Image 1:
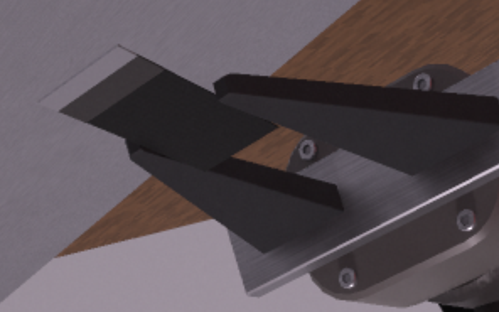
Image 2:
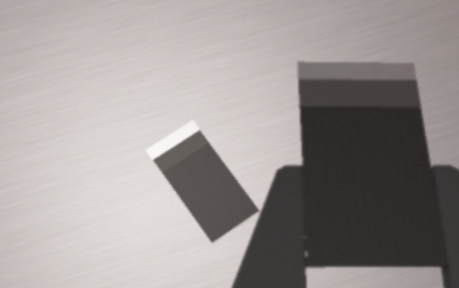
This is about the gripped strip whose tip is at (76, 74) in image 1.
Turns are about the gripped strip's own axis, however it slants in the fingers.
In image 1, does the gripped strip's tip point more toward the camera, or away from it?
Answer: Toward

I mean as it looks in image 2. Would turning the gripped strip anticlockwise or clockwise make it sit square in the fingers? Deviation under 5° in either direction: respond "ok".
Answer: ok
